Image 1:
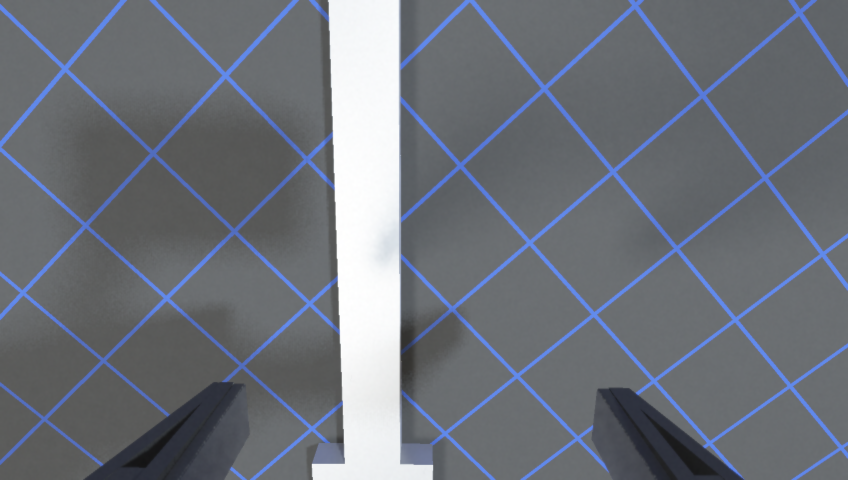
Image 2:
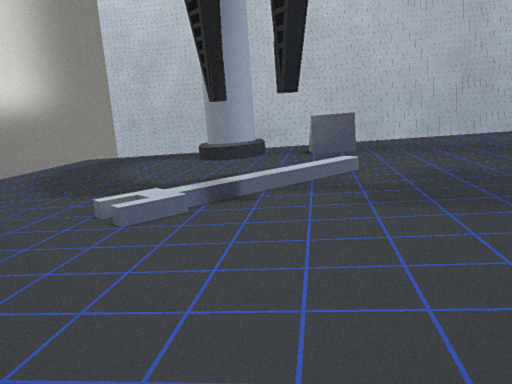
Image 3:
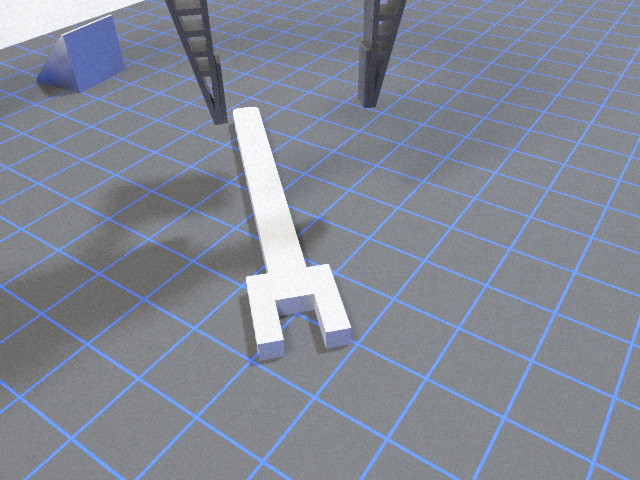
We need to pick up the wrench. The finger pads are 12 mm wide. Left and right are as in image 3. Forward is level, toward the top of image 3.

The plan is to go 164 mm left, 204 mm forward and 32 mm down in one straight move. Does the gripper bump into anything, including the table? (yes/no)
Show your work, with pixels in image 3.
Path of the gripper's tip: (295, 110) to (105, 36)
Height above the table: 66 mm to 33 mm
After 223 mm, a finger hits the solid steel wedge at (64, 34).
Answer: yes
